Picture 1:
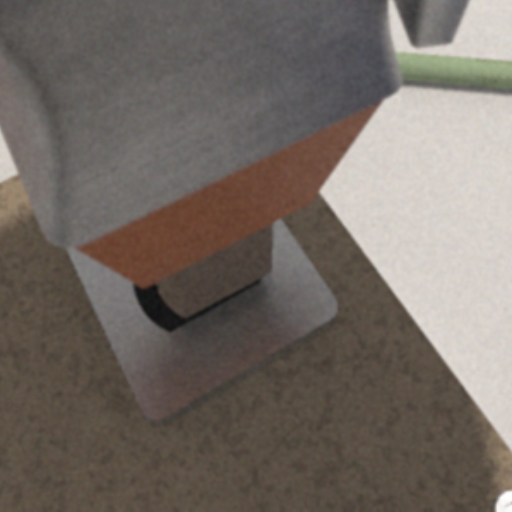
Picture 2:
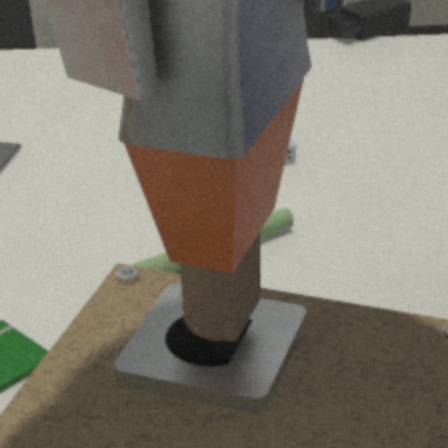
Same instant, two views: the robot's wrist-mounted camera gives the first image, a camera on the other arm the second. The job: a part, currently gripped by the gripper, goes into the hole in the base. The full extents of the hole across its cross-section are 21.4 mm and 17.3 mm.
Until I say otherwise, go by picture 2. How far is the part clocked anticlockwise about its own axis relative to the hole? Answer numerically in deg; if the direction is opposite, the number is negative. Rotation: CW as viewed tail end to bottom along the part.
-1
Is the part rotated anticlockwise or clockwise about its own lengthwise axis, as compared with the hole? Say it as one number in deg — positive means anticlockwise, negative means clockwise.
-1
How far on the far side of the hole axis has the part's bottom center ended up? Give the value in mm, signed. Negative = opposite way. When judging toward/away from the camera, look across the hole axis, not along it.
+0.9
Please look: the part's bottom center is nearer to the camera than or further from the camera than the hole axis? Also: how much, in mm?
0.9 mm further
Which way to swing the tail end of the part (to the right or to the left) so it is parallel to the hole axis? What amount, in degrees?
0°
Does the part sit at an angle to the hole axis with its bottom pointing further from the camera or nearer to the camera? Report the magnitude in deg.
0°
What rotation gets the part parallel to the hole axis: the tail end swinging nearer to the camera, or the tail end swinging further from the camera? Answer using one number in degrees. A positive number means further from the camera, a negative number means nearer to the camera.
0
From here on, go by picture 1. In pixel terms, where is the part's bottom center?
(212, 268)
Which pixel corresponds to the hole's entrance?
(196, 272)
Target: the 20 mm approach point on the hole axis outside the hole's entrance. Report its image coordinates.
(188, 215)
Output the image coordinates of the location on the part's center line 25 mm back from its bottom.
(205, 189)
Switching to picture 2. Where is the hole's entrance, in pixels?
(212, 336)
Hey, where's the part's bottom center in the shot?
(226, 316)
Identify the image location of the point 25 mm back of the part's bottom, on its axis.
(223, 213)
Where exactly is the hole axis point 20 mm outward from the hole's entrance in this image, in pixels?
(209, 258)
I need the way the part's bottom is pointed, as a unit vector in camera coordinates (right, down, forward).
[0.03, 0.71, 0.70]
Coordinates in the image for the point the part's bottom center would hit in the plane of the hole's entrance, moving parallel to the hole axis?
(226, 333)
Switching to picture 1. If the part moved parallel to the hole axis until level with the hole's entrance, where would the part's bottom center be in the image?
(214, 280)
